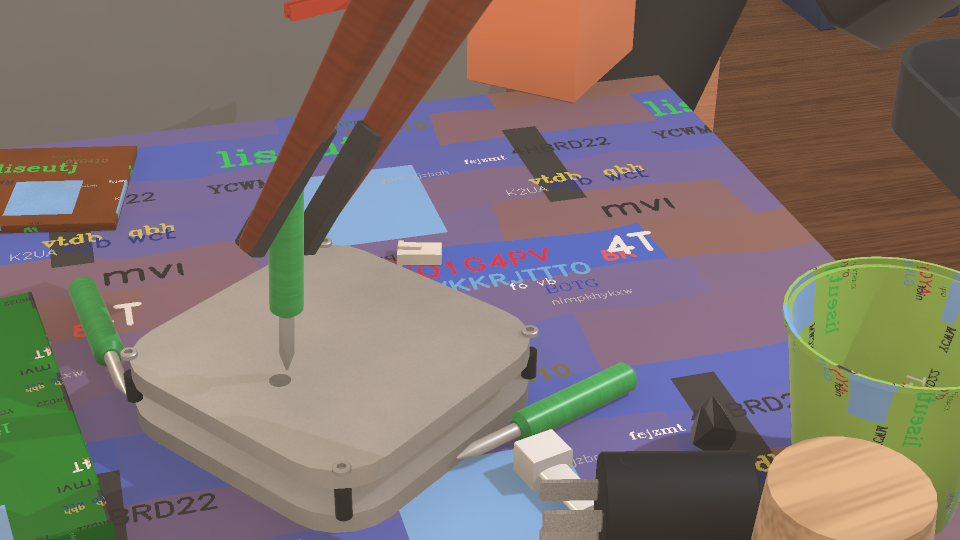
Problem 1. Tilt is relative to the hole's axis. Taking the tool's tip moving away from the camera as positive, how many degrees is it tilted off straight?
8°
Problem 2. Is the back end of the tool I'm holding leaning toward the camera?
Yes.
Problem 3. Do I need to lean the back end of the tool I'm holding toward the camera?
No.
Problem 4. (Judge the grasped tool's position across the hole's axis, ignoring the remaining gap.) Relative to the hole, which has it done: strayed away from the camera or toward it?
away
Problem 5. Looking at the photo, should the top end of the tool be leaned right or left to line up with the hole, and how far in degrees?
Left, 3°
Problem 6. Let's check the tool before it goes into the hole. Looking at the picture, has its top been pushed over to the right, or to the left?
Right
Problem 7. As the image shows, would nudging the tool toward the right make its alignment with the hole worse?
Yes
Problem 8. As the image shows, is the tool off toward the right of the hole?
Yes
